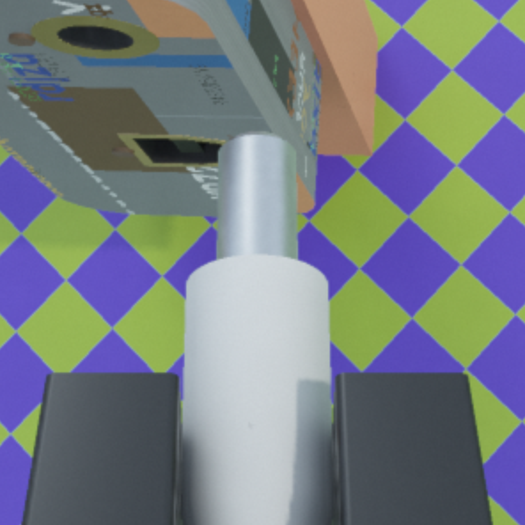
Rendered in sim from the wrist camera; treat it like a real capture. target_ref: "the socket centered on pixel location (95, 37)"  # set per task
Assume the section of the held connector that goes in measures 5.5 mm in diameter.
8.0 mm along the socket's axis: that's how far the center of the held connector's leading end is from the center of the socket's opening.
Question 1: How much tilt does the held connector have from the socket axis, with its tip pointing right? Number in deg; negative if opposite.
-3
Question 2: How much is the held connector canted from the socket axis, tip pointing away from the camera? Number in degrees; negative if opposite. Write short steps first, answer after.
If it were straight, the held connector would be seen about 75° from end-on
It's seen about 59° from end-on
Its rear end leans 75 - 59 = 16° toward the camera, so its tip points away from the camera
Final answer: +16
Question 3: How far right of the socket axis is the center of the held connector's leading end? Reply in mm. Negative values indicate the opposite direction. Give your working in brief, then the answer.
Tip at [257, 145], socket at [95, 37]
Gap along the axis ≈ 8.0 mm
Pushed straight in, it lands at [264, 38]
Its miss has a component of 168.8 px right
Scale that way ≈ 13.67 px/mm
Offset = 168.8 / 13.67 = 12.3 mm
Final answer: +12.3
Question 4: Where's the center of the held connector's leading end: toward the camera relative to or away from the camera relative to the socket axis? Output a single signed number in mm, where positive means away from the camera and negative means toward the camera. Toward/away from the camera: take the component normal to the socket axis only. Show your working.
Tip at [257, 145], socket at [95, 37]
Gap along the axis ≈ 8.0 mm
Pushed straight in, it lands at [264, 38]
Its miss has a component of 14.5 px toward the camera
Scale that way ≈ 4.32 px/mm
Offset = 14.5 / 4.32 = 3.4 mm
Final answer: -3.4
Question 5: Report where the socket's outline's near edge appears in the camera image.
[94, 25]
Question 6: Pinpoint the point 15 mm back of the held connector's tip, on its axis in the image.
[257, 343]
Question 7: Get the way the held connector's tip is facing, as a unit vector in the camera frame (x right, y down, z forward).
[0.00, -0.79, 0.62]
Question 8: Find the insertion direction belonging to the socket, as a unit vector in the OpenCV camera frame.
[0.07, -0.92, 0.39]
